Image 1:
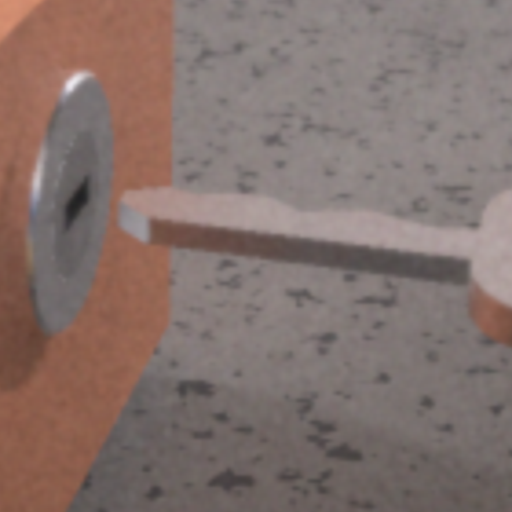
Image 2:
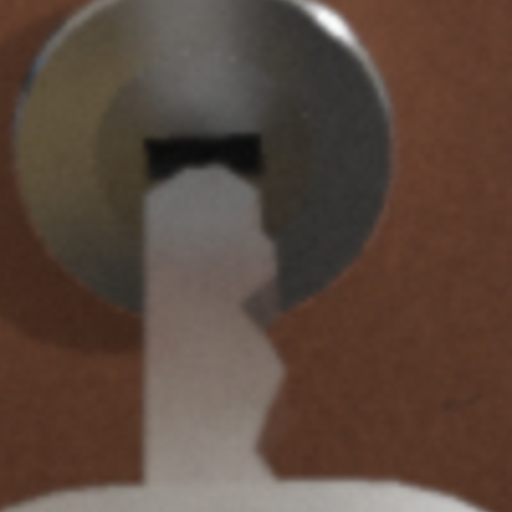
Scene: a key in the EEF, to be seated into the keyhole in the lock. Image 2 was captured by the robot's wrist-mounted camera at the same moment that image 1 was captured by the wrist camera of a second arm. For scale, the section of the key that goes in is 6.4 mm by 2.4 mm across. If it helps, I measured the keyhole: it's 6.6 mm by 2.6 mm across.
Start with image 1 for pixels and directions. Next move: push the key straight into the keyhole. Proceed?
Yes. It's lined up and straight, so slide it straight in.
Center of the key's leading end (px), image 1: (122, 209)
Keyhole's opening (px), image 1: (76, 203)
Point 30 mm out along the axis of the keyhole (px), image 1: (438, 250)
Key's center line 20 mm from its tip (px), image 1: (363, 240)
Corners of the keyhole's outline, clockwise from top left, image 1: (88, 173), (88, 201), (63, 235), (63, 206)
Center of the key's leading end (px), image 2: (205, 188)
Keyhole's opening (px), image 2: (203, 156)
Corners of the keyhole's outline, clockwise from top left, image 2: (143, 137), (261, 132), (263, 175), (146, 180)
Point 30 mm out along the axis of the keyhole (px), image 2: (226, 479)
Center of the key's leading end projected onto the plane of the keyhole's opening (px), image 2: (203, 155)
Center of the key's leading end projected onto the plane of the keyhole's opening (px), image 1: (76, 203)
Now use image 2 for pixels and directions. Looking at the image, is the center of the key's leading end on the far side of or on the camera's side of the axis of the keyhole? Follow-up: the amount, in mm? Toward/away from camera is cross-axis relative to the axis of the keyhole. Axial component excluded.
0.1 mm to the camera's side
